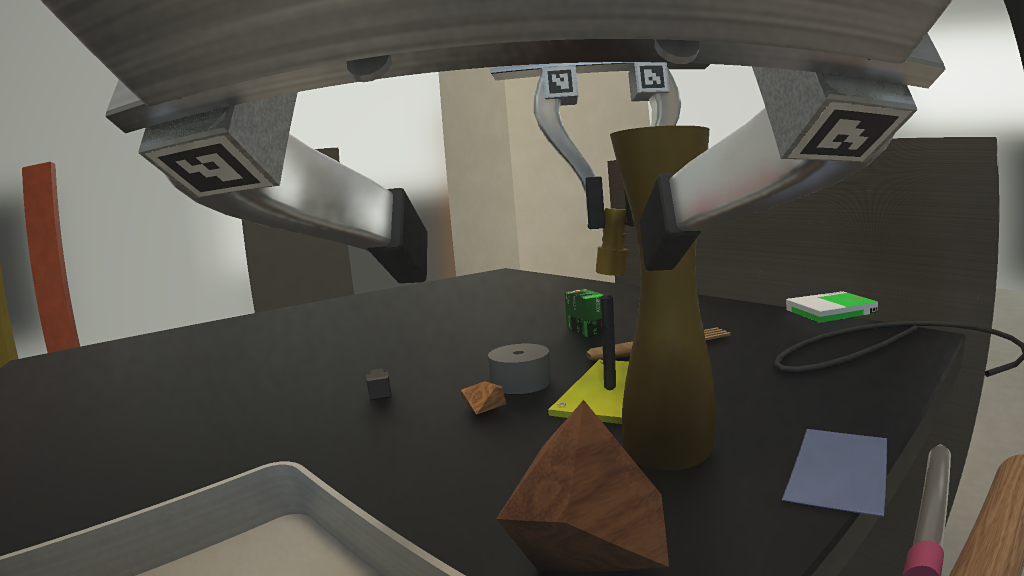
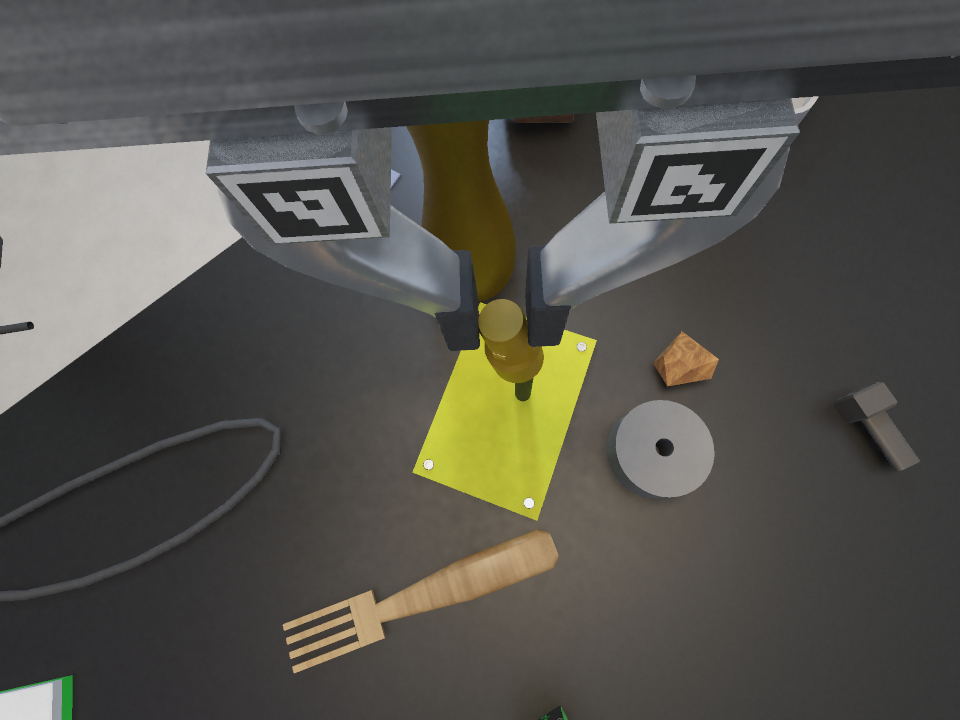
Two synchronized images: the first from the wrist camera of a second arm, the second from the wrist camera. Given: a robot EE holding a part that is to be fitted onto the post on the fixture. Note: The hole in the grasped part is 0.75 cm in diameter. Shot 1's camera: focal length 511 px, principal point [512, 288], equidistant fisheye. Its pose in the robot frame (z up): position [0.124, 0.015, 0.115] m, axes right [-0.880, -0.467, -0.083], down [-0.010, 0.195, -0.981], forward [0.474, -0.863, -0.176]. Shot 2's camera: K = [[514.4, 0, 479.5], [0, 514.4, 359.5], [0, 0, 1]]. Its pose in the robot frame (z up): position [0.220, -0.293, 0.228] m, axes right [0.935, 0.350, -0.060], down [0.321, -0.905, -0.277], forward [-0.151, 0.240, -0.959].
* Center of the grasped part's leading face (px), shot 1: [610, 273]
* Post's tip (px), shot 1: [606, 294]
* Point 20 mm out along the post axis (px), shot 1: [604, 258]
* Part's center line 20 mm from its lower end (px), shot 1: [613, 236]
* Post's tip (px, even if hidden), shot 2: [526, 359]
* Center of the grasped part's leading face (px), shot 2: [517, 358]
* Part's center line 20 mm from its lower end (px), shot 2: [508, 338]
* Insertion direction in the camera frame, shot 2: [0.06, 0.28, 0.96]
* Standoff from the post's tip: 11 mm
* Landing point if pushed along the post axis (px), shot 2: [517, 367]
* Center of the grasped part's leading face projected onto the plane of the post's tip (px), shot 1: [611, 293]

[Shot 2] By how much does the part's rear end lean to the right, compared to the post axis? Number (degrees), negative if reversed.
-8

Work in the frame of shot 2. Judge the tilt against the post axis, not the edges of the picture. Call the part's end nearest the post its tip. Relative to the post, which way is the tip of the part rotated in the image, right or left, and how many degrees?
Right, 8 degrees

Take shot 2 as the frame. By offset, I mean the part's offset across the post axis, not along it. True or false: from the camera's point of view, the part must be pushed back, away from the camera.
True

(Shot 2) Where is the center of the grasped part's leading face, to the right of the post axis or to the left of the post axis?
Left

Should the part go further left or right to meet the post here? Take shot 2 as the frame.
right
